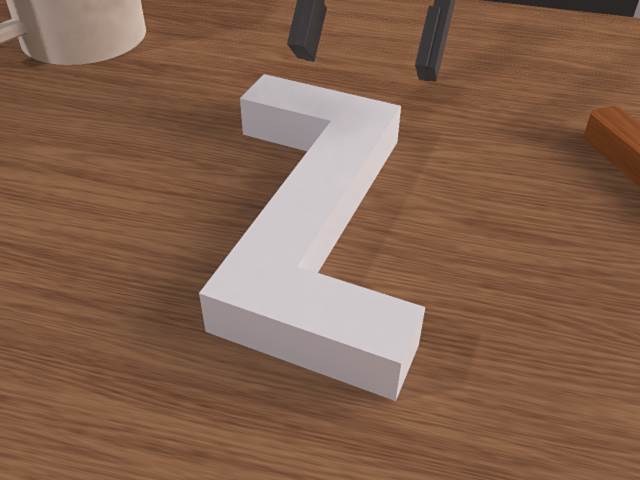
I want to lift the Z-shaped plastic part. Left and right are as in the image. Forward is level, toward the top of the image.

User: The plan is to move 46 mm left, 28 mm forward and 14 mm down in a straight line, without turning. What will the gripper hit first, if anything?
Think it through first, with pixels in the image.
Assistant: Path of the gripper's tip: (362, 63) to (277, 62)
Height above the table: 53 mm to 38 mm
Nothing is in the way.
Answer: Nothing
